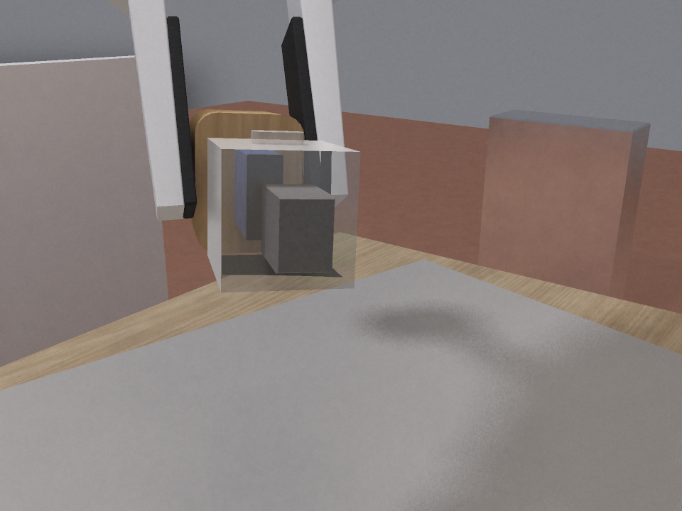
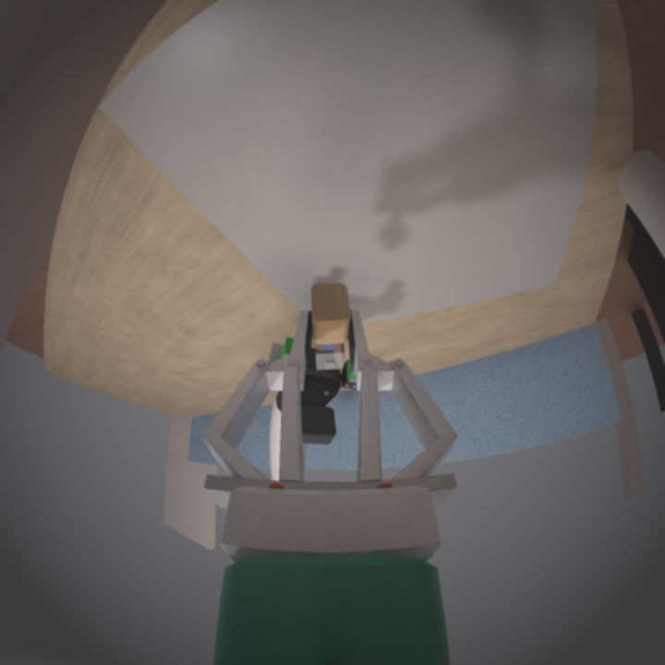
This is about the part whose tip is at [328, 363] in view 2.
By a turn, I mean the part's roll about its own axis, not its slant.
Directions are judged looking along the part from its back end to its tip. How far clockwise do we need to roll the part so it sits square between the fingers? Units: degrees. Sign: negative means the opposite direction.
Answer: 4
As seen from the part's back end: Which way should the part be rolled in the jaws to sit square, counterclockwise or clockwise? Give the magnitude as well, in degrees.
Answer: Clockwise, 4°
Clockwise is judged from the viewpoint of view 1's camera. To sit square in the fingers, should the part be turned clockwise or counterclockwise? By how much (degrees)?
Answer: Counterclockwise, 4°
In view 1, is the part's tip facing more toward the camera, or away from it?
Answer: Toward
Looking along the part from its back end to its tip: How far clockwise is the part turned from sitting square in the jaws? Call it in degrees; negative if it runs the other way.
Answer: -4
